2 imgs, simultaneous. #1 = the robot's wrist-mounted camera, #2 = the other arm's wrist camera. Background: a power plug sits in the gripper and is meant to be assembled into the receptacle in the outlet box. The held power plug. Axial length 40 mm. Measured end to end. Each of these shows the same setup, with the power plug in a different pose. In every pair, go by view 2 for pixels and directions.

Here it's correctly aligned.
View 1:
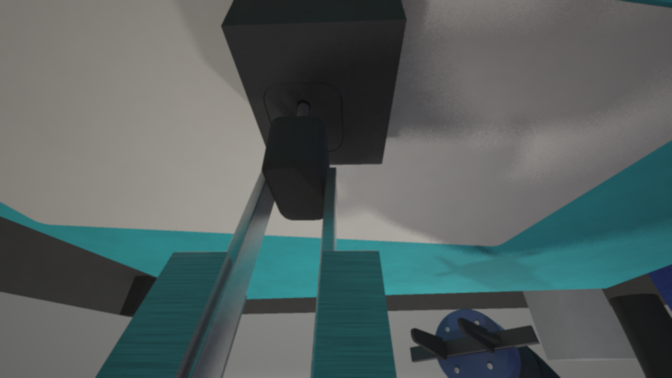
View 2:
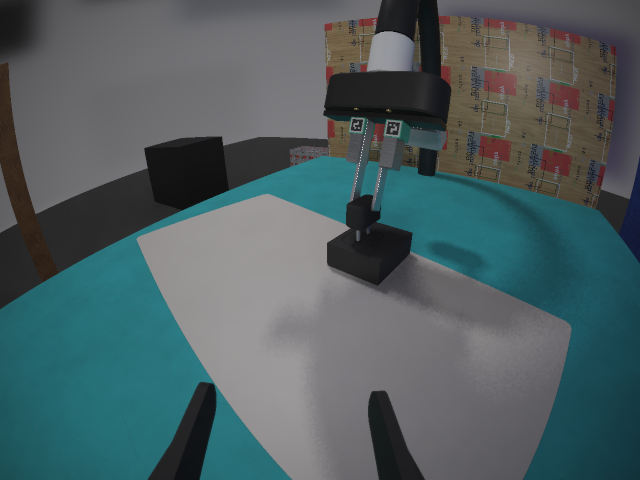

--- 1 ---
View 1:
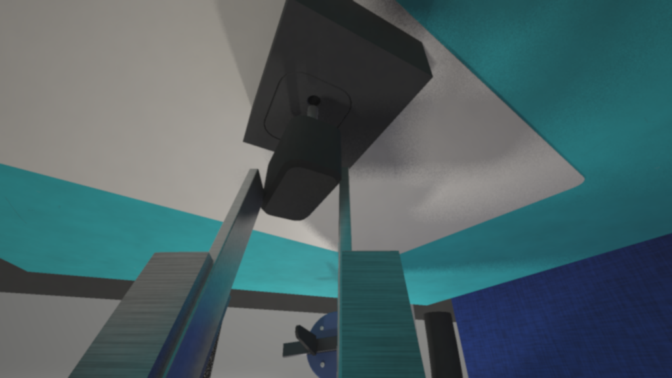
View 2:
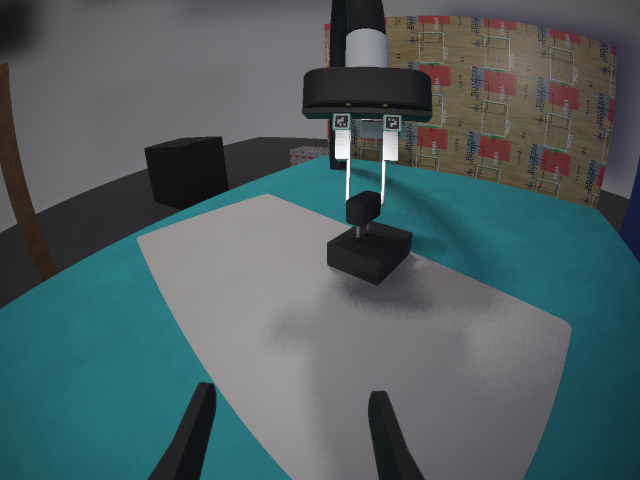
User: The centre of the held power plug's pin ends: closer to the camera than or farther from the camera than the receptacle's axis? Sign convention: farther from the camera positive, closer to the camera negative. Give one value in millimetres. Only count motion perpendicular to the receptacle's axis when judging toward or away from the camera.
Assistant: -0.1
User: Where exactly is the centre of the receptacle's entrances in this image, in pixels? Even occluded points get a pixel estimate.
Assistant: (363, 237)
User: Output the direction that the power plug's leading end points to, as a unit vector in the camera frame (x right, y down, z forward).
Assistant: [0.03, 0.88, 0.47]

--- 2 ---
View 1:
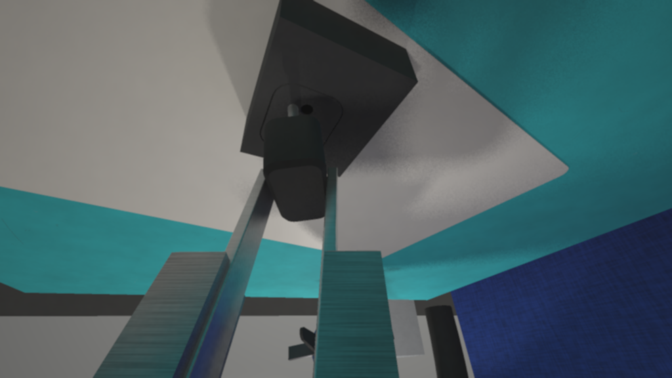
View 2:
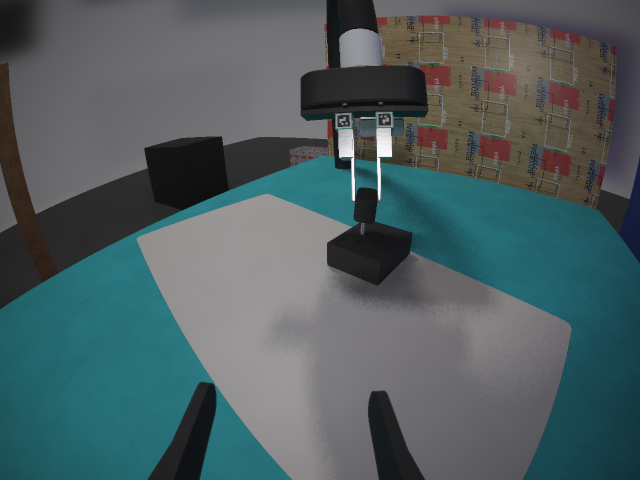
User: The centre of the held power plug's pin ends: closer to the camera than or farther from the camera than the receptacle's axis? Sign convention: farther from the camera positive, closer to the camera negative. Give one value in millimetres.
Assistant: 5.7
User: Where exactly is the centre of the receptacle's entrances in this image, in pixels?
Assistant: (363, 237)
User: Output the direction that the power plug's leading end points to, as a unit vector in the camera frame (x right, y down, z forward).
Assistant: [-0.04, 0.87, 0.48]

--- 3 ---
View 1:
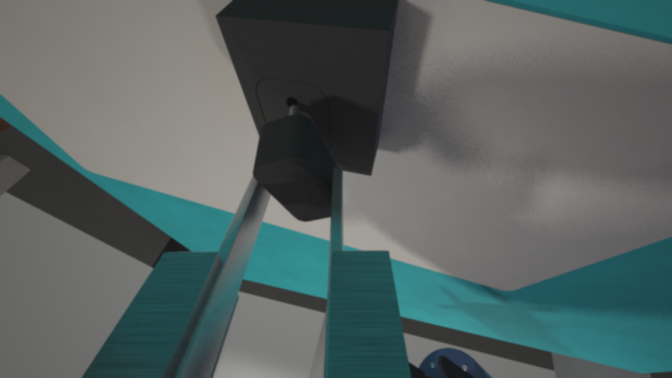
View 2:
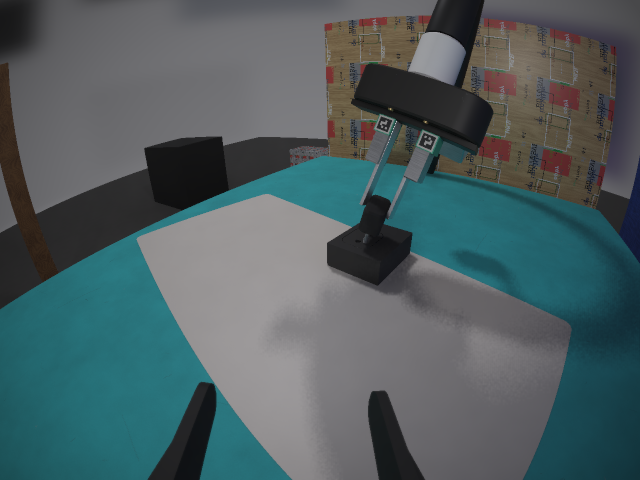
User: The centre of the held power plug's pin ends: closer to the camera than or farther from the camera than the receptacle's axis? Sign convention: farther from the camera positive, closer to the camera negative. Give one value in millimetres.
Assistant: -2.5
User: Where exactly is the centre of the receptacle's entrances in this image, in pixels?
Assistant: (363, 237)
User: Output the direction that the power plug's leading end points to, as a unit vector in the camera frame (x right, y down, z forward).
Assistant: [-0.18, 0.77, 0.62]
